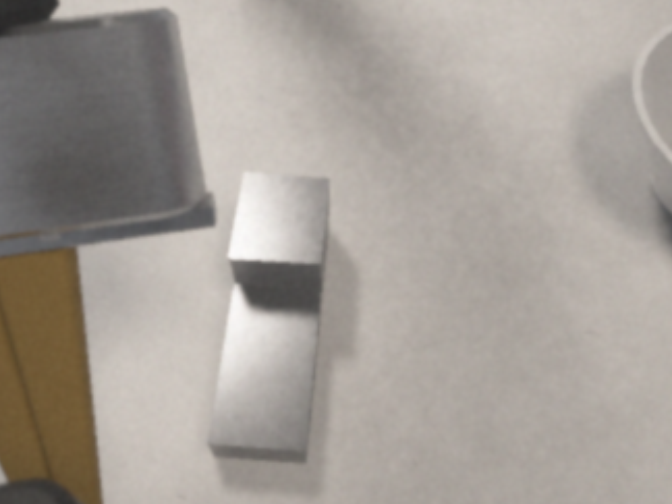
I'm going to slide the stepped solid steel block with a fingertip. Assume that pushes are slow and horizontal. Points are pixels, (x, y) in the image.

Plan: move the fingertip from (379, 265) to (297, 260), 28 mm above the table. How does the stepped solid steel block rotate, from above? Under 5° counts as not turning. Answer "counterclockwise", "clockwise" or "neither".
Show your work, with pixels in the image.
In the image, it goes mostly left.
The center of mass is at (277, 293). Projected to the push's height, it's at (275, 278).
The push's line passes above the center of mass.
Pushing left, above the center of mass, turns it counterclockwise.
Answer: counterclockwise
